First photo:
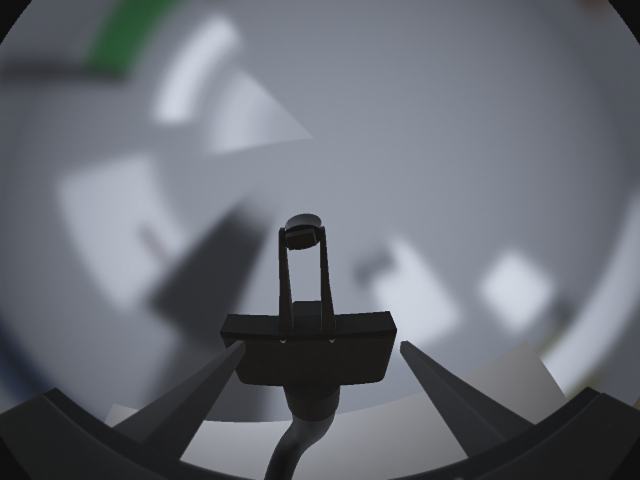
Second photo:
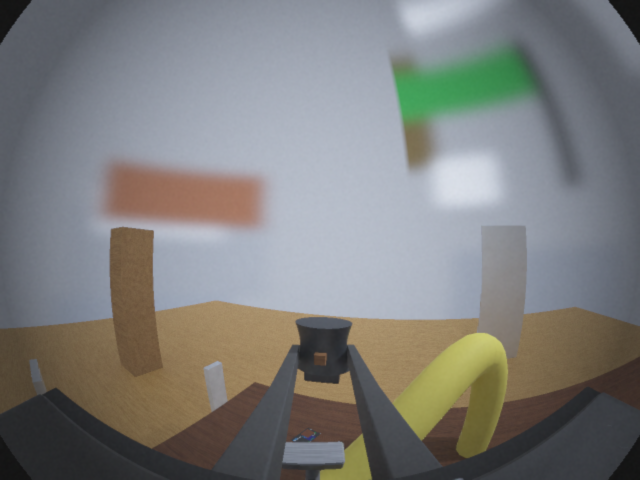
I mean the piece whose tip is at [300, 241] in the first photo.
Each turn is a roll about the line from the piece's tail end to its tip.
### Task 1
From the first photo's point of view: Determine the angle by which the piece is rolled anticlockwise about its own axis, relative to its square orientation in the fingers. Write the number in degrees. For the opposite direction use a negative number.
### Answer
10.0
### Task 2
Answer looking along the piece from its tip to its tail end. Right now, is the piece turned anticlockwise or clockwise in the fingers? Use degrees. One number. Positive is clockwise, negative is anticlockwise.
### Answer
-10.0
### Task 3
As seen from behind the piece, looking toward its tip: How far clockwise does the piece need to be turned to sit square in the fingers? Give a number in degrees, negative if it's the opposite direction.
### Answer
-10.0
